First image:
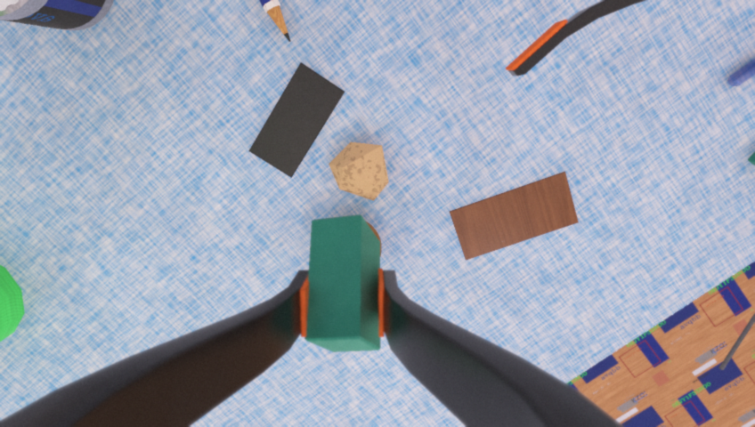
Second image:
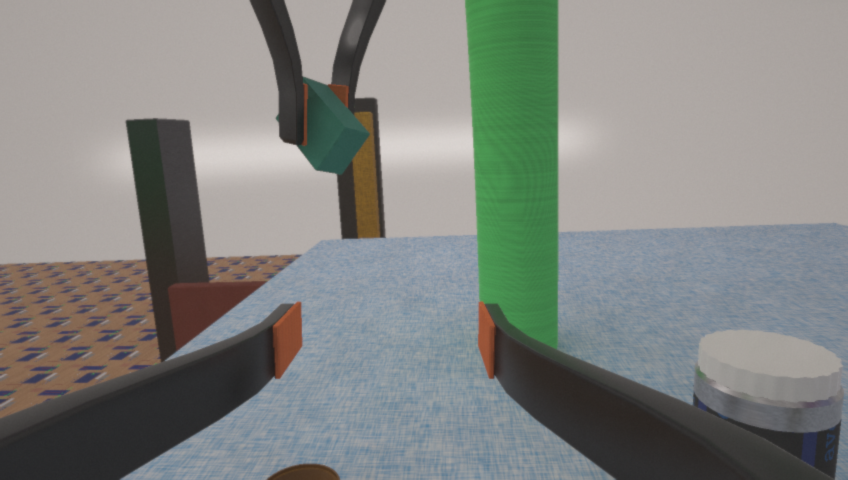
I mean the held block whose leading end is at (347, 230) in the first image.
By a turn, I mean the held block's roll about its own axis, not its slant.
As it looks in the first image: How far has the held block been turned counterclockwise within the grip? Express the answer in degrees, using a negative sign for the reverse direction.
14.6
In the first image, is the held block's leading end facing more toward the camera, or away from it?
away
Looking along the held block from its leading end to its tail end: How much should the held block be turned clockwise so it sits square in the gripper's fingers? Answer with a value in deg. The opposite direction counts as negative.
-14.6
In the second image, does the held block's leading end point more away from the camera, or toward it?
toward
